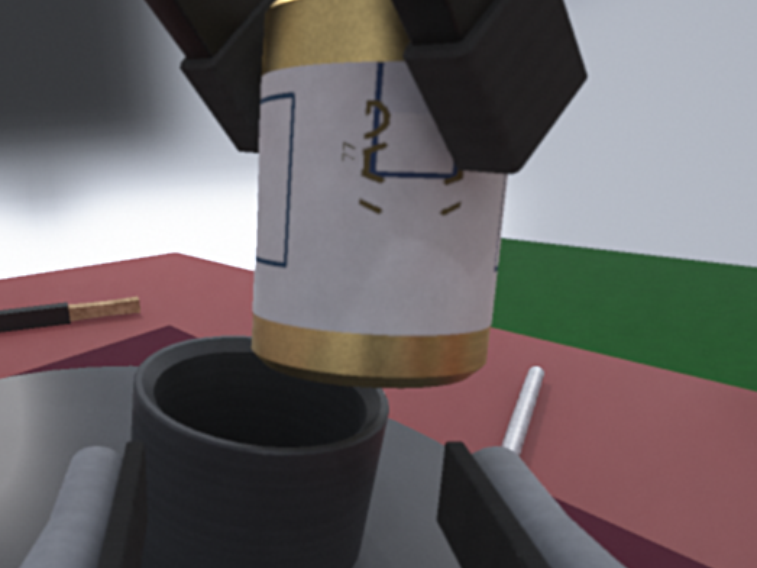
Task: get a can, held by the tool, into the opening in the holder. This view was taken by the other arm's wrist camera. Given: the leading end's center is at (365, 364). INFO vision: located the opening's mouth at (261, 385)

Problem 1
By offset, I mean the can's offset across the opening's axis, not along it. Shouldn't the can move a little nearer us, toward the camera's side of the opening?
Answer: No
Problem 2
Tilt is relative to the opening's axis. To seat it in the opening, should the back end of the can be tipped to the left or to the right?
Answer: right
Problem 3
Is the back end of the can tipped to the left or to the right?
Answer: left
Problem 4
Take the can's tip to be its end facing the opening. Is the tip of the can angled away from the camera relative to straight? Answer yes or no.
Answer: no
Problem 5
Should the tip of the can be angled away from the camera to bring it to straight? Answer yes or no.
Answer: yes
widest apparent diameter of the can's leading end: 206 px
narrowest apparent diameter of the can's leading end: 41 px
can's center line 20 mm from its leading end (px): (375, 229)
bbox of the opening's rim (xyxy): [154, 341, 368, 440]
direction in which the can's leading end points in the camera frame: [-0.03, 0.97, 0.25]
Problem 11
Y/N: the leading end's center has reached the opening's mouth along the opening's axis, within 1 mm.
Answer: no
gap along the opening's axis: 9.6 mm
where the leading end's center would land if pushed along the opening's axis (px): (354, 419)
